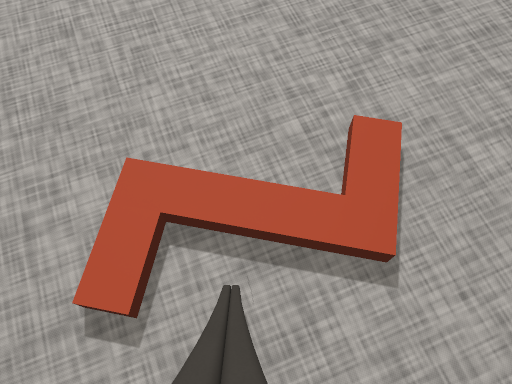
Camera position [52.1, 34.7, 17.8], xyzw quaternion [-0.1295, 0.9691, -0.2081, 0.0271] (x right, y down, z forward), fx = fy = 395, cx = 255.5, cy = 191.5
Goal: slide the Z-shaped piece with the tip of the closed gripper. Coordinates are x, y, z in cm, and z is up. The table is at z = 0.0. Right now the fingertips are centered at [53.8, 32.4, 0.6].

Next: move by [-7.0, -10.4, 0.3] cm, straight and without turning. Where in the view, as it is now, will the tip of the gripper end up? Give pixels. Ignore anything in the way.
[423, 133]

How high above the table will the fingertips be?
0.9 cm

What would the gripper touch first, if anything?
The Z-shaped piece

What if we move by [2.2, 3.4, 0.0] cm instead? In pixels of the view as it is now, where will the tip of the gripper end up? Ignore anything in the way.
[153, 370]

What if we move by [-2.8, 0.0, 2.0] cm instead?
[301, 313]
